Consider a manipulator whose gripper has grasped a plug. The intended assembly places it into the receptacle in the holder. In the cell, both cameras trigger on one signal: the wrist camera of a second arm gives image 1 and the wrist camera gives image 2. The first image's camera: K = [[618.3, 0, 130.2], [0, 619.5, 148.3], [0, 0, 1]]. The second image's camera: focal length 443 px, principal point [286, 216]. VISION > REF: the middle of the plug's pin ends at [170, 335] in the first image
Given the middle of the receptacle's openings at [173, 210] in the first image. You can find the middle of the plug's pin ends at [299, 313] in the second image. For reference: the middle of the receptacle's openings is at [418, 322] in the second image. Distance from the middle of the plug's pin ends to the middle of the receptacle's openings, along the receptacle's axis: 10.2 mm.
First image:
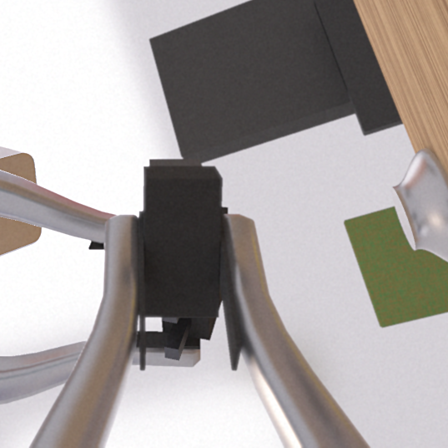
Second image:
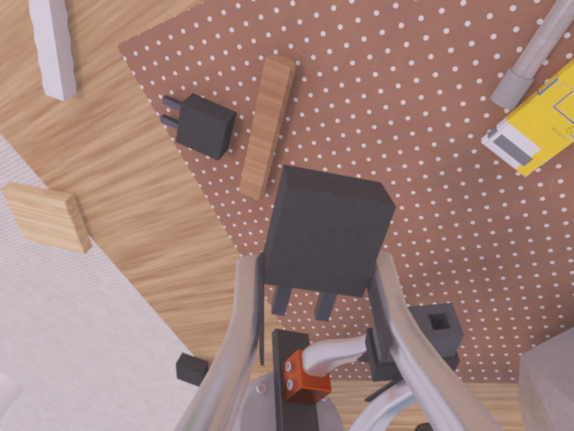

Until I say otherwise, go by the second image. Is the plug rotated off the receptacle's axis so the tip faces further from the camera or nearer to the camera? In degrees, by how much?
Nearer, 23.6 degrees
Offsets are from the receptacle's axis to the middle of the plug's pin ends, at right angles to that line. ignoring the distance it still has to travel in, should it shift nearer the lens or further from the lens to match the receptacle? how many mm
further from the lens, 9 mm
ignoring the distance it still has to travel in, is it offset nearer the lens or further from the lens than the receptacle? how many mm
nearer the lens, 9 mm
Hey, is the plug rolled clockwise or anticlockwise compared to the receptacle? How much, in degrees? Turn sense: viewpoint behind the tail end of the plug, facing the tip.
Clockwise, 1.9 degrees
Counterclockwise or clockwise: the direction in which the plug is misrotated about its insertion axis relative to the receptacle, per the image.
clockwise
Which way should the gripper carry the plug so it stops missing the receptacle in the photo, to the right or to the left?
It should carry it to the right.
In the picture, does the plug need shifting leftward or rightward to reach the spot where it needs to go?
It needs shifting rightward.
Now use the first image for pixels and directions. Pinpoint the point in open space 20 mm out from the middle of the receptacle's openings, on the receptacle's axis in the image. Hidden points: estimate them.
[167, 187]
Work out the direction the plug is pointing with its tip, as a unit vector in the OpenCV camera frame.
[-0.32, 0.46, -0.83]
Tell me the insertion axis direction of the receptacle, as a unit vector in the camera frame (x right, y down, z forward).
[0.00, 0.19, -0.98]
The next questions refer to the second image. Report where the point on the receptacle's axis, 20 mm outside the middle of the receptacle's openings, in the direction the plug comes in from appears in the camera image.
[431, 283]
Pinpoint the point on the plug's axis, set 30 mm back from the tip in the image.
[328, 217]
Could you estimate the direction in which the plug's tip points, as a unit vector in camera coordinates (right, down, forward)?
[-0.22, 0.87, 0.45]
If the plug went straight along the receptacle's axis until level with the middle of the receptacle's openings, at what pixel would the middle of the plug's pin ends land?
[301, 331]
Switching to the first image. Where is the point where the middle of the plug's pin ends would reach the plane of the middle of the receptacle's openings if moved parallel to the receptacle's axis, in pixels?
[173, 357]
